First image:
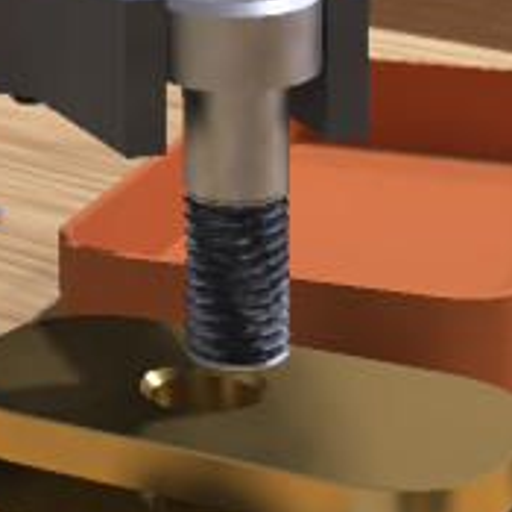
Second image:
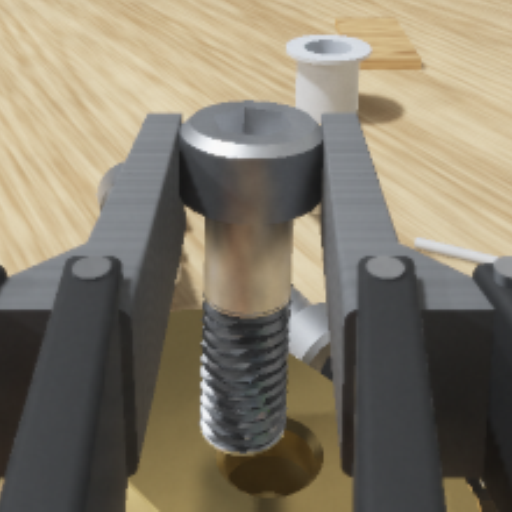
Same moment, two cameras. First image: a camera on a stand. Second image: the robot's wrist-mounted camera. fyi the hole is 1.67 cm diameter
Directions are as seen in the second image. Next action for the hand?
Tilt the gripped object's top 2 degrees to the near side, pivoting on its tip. Shift the gripped object 5.0 mm right and 0.7 mm to the near side. Then push it straight in.
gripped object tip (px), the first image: (237, 352)
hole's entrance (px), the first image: (205, 386)
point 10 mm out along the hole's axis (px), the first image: (204, 325)
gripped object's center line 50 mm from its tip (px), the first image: (234, 37)
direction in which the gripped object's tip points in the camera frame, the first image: [0.07, 0.96, 0.29]
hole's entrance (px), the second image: (269, 454)
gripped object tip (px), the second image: (242, 426)
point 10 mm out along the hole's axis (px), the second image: (270, 406)
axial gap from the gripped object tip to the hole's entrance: 5.2 mm
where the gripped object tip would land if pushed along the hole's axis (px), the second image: (242, 451)
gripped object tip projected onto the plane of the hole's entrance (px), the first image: (237, 384)
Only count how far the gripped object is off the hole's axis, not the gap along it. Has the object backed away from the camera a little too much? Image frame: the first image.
Yes
